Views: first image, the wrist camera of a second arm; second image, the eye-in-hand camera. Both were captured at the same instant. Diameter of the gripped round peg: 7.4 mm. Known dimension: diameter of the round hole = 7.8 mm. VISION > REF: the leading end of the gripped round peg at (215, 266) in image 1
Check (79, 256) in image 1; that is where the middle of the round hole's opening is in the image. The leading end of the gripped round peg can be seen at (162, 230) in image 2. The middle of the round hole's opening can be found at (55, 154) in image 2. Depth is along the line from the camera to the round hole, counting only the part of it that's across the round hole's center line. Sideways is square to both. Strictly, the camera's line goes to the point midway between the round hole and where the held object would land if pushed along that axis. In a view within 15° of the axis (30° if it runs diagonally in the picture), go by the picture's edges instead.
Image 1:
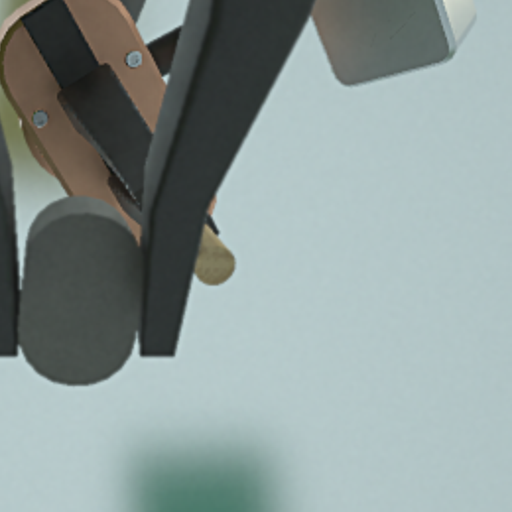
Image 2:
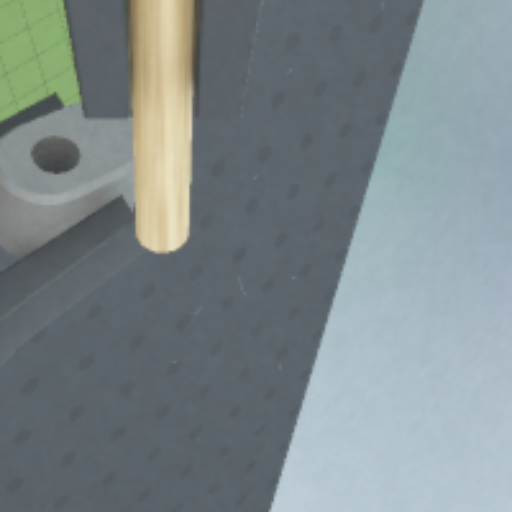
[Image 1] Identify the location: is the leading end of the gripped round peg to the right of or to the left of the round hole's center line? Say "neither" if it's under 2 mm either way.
Right
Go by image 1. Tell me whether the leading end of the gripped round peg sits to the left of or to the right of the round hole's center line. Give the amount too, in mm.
Right, 19 mm
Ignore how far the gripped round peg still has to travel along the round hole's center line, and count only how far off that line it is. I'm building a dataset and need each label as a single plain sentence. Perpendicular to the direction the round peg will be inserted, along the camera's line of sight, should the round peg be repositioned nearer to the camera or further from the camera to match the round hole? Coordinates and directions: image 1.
It should be repositioned nearer to the camera.
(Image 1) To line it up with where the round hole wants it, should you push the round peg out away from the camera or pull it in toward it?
Pull in
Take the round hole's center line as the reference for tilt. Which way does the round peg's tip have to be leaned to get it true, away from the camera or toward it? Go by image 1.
Toward
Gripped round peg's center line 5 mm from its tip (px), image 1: (207, 256)
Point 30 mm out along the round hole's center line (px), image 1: (72, 220)
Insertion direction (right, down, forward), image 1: [0.05, 0.30, -0.95]
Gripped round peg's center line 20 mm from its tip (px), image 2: (162, 131)
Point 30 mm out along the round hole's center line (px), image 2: (72, 11)
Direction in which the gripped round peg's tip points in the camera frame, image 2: [0.01, 0.76, 0.65]
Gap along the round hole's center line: 8 mm
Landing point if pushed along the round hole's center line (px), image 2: (154, 262)
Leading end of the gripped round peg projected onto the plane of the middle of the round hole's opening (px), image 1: (225, 277)
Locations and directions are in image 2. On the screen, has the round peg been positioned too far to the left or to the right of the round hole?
It has been positioned too far to the right.
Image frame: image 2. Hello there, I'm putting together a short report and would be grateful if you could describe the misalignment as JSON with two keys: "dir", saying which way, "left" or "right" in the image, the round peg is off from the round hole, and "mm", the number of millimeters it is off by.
{"dir": "right", "mm": 18}
